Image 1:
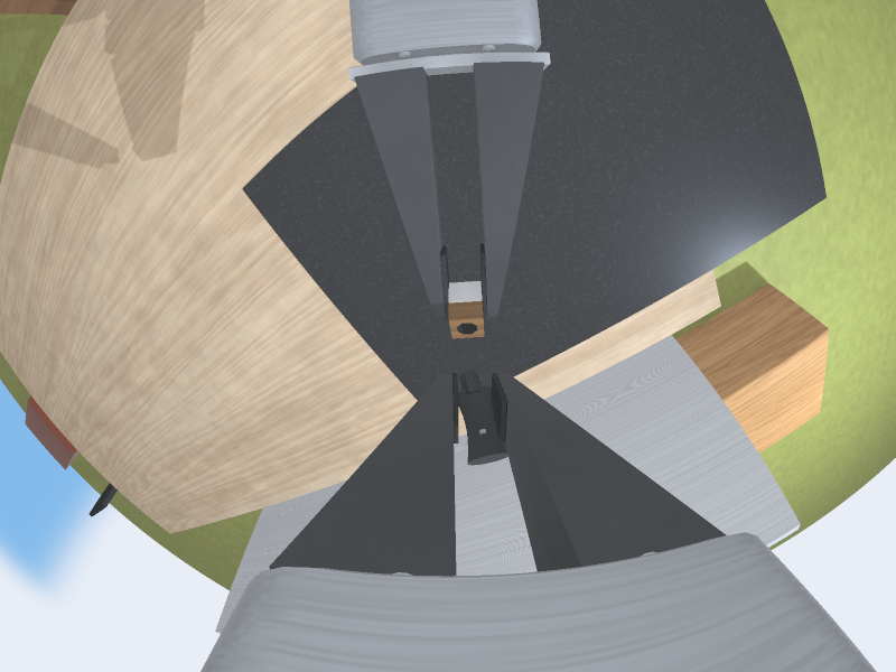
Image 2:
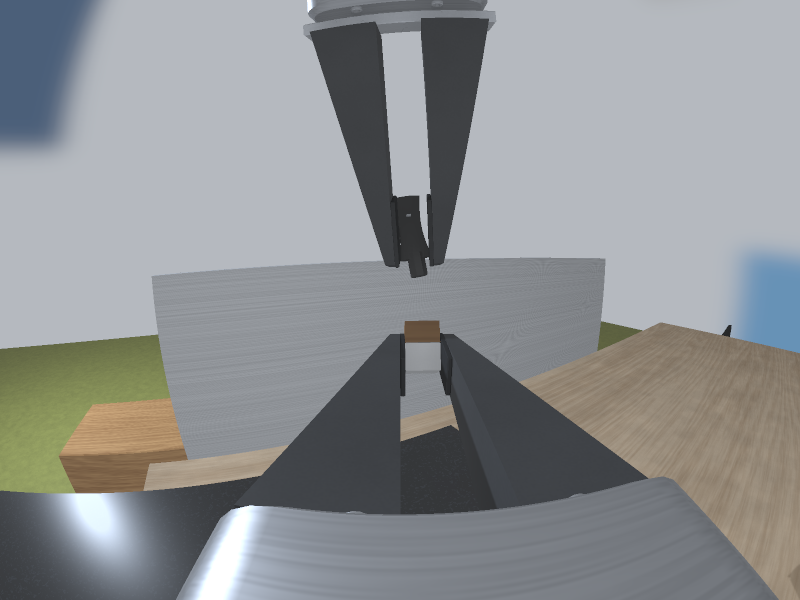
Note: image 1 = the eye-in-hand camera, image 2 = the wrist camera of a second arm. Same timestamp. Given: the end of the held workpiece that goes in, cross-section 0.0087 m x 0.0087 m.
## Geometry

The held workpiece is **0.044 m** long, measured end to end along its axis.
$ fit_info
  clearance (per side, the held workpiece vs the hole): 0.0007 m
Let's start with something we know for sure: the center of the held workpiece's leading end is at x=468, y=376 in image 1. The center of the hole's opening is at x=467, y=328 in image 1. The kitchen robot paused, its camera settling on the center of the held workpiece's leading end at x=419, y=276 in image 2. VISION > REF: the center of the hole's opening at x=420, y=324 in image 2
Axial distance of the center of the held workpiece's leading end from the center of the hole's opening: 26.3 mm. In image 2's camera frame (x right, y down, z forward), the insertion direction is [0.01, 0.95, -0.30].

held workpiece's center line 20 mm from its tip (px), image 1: x=477, y=410
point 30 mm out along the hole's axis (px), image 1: x=469, y=383
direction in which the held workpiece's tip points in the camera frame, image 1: [-0.15, -0.67, 0.73]
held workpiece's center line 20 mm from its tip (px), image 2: x=412, y=239
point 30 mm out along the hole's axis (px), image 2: x=419, y=269
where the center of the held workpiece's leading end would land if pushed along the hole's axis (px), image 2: x=420, y=324
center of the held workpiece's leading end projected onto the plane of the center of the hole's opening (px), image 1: x=467, y=329
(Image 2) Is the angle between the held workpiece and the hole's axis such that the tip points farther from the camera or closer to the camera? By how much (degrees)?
14.6° farther
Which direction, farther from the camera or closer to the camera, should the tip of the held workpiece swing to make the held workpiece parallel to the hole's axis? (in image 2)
closer
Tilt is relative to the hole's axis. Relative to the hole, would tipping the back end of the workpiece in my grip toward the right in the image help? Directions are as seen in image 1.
No
